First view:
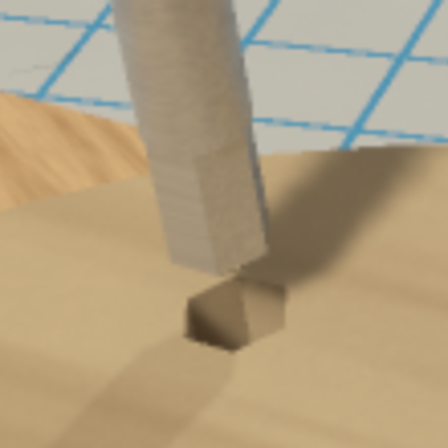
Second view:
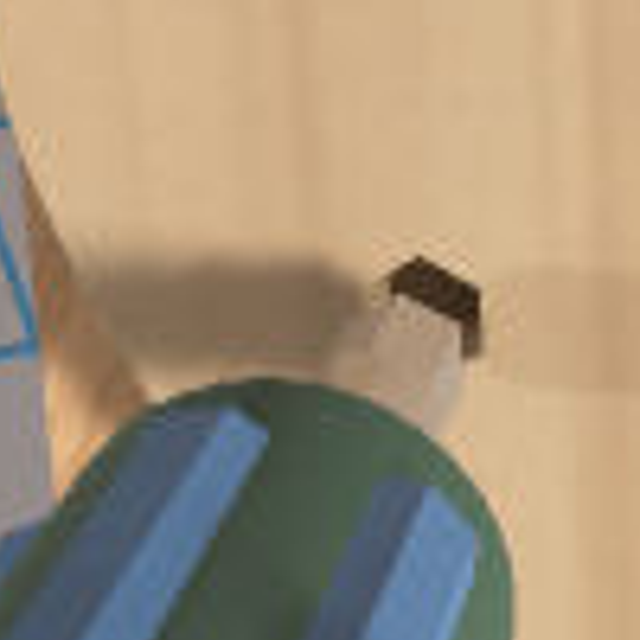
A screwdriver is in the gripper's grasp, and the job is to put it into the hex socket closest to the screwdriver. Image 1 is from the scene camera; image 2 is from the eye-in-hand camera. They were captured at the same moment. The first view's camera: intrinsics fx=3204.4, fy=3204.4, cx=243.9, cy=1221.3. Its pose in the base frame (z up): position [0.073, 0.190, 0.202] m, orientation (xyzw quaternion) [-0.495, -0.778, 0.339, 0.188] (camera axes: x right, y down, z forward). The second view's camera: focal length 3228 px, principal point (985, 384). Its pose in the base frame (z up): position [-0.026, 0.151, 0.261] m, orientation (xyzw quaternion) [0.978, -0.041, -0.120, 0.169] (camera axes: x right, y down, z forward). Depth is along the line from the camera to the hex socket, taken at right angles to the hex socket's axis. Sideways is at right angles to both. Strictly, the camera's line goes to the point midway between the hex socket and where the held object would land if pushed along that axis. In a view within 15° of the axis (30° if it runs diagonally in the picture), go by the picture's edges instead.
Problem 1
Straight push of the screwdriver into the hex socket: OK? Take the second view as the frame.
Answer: Yes. It's lined up and straight, so push it straight in.
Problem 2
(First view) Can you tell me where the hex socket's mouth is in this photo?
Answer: (235, 313)
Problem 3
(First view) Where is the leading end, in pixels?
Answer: (221, 245)
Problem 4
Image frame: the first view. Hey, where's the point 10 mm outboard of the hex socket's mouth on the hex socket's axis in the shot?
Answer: (210, 193)
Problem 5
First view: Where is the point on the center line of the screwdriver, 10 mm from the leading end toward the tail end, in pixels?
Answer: (195, 120)
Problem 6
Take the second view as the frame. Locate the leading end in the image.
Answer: (406, 353)
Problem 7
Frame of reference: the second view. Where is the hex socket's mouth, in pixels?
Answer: (422, 320)
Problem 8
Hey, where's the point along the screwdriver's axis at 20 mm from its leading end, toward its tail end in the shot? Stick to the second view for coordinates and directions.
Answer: (339, 484)
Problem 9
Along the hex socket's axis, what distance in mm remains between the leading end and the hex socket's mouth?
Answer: 6 mm
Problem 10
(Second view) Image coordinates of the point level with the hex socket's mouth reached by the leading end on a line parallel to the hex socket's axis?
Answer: (422, 320)
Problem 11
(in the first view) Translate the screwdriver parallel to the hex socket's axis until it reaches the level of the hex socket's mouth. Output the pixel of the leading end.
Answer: (235, 313)
